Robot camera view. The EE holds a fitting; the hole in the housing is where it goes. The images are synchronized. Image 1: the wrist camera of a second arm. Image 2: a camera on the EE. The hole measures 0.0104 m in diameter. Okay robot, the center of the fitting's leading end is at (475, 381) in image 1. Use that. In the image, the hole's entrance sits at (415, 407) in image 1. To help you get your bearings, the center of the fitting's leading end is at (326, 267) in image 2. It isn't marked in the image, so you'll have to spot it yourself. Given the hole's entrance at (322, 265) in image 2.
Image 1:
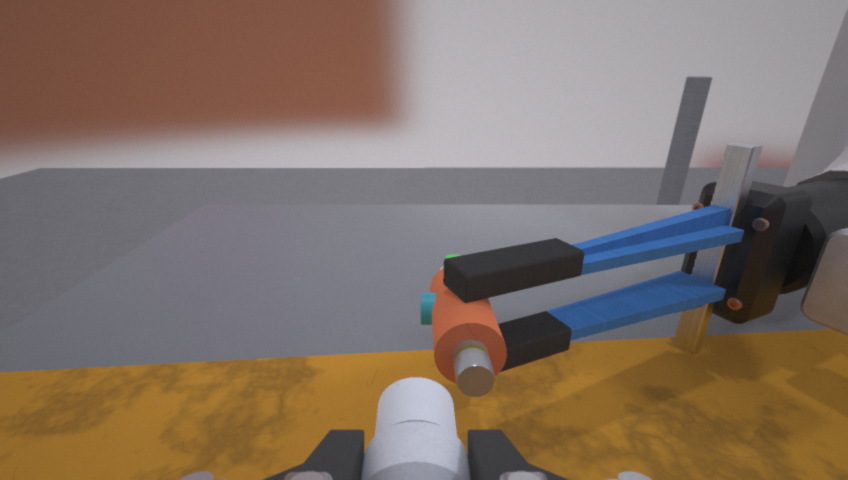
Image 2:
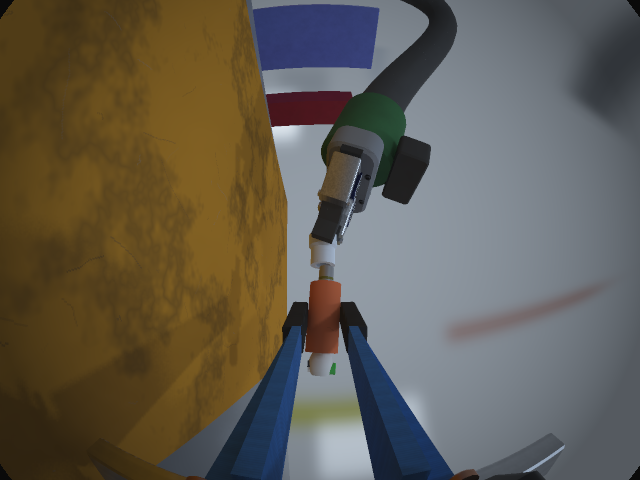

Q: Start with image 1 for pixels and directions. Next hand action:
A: Tilt the fitting's back end 3.6° to the near side, pivoting on its tip. Shift the fitting 14.2 mm left and 0.8 mm to the far side. Then guide it straight in.
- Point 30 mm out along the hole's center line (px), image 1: (415, 330)
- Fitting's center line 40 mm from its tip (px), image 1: (459, 304)
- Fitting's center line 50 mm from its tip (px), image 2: (321, 349)
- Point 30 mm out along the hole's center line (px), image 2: (322, 309)
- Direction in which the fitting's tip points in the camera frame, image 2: [0.07, -0.91, 0.41]
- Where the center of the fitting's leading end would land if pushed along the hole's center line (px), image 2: (326, 258)
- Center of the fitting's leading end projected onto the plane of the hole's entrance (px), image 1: (479, 399)
